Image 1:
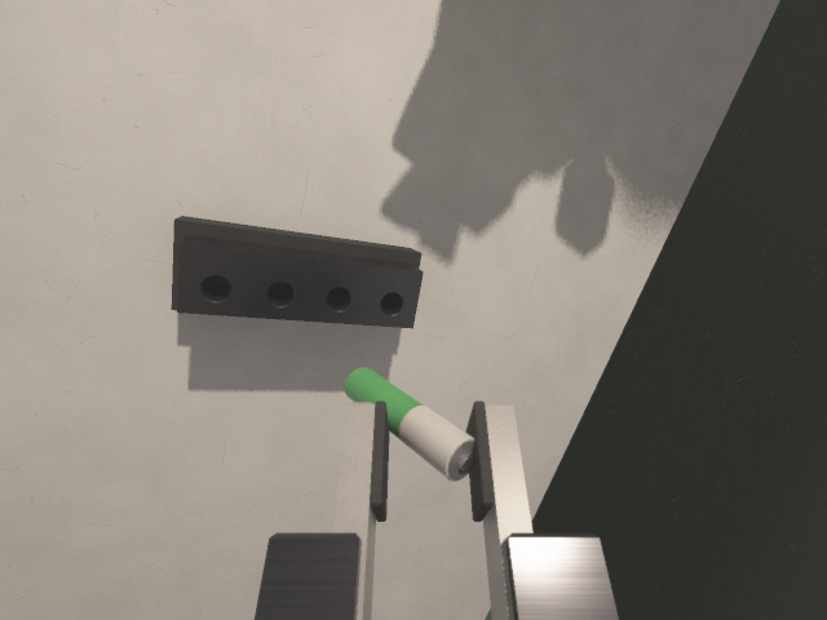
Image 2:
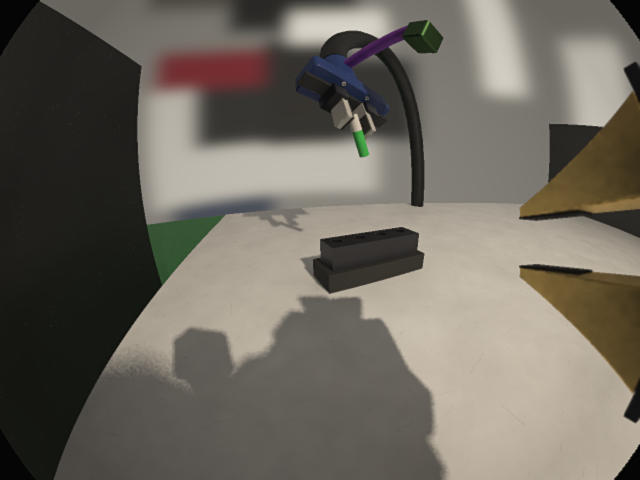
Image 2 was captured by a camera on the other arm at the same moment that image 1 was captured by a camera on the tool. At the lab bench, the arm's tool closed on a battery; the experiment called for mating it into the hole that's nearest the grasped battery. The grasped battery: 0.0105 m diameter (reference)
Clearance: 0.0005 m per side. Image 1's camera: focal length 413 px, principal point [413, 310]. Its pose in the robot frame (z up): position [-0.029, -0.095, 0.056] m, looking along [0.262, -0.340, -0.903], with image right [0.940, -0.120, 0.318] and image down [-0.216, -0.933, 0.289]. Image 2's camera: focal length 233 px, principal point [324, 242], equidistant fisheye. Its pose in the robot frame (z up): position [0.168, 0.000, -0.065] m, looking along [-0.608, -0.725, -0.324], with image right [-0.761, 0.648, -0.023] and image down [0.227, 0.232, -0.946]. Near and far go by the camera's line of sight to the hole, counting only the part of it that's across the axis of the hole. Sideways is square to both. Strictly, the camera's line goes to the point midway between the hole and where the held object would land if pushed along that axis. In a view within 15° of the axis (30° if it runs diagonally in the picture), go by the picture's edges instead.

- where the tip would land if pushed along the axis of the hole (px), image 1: [324, 305]
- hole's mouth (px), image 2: [360, 236]
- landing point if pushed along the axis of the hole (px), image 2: [363, 235]
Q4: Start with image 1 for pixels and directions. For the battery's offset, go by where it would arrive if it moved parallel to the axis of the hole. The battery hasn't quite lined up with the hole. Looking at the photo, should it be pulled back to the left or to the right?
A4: It should be pulled back to the right.
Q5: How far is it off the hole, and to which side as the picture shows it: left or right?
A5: 7 mm to the left
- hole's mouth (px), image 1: [339, 299]
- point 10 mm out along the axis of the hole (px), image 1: [342, 305]
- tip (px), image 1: [359, 383]
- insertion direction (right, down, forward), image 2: [0.02, 0.95, 0.32]
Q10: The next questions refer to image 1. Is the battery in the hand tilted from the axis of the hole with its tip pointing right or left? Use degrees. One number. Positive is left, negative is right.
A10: 18
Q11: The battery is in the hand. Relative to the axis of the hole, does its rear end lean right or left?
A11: right
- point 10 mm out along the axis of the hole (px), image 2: [360, 227]
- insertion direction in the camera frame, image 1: [-0.32, -0.29, 0.90]
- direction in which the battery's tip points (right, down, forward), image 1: [-0.62, -0.26, 0.74]
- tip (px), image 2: [364, 156]
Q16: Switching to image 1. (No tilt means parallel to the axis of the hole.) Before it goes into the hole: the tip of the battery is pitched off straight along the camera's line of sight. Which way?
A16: Toward the lens
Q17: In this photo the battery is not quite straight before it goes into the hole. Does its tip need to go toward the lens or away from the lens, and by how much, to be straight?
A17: Away from the lens, 9°
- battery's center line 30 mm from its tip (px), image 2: [356, 128]
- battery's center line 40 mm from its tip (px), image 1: [451, 451]
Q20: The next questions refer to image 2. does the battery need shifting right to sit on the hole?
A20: no
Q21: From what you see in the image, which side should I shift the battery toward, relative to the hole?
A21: The left
